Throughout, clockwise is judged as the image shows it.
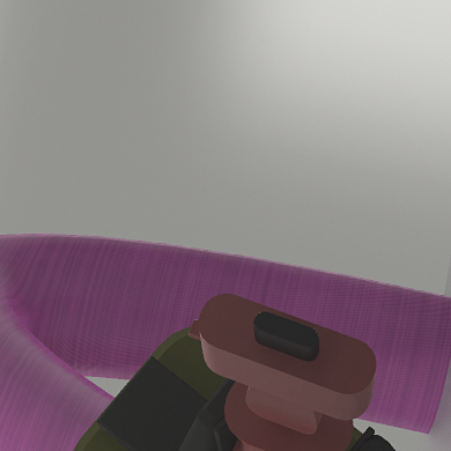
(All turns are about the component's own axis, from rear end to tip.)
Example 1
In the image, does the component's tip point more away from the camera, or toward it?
Toward

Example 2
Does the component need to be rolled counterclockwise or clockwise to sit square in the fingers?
Clockwise
